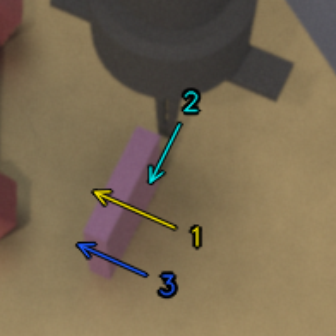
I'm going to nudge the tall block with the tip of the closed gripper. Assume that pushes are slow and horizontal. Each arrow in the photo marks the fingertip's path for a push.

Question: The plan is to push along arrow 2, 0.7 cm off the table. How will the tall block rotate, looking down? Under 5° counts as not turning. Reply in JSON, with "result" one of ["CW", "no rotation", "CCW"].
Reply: {"result": "no rotation"}
